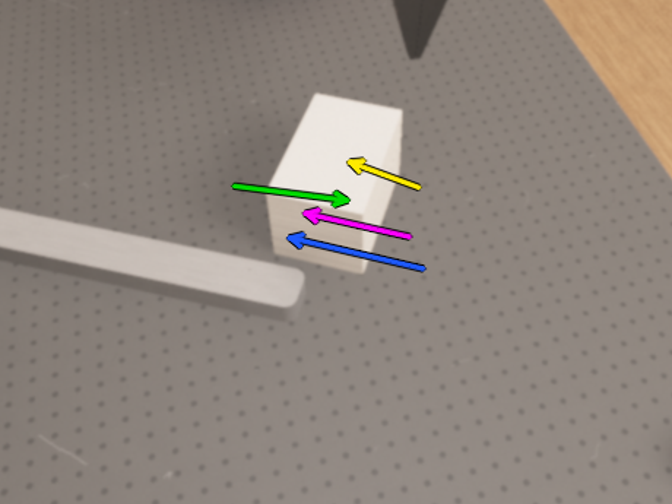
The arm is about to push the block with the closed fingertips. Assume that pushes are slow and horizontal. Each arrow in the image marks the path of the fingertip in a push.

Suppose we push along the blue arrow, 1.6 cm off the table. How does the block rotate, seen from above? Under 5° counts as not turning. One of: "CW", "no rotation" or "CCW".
CW
